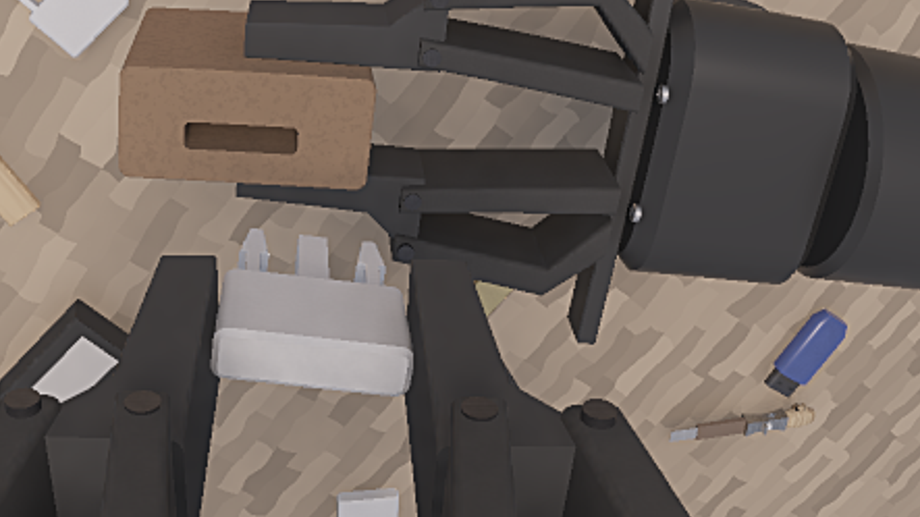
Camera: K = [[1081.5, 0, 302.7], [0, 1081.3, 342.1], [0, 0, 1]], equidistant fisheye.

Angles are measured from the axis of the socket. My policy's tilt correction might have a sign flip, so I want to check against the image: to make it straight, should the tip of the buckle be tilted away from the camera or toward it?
The tip should be tilted toward the camera.
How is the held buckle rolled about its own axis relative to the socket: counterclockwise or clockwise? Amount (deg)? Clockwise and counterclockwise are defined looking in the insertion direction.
3° clockwise
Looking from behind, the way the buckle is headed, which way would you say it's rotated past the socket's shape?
Clockwise.
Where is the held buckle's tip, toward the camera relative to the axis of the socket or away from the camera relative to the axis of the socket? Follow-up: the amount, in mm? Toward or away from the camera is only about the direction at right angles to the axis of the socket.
5 mm toward
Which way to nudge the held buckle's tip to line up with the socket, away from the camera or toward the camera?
Away
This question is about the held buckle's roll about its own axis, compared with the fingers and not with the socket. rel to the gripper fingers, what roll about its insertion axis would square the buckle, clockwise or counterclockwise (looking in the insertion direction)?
counterclockwise
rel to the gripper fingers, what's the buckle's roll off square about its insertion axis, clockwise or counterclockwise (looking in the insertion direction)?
clockwise
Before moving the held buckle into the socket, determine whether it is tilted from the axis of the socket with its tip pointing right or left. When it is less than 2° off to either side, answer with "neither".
neither
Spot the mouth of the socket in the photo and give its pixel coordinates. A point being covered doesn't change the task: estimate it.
[240, 138]
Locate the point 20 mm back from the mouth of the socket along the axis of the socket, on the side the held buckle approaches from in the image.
[238, 171]
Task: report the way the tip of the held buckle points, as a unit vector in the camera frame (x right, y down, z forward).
[0.00, -0.46, 0.89]
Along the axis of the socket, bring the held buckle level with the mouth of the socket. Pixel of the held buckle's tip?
[303, 119]
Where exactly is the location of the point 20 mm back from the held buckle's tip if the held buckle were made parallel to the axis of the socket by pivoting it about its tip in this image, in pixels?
[314, 304]
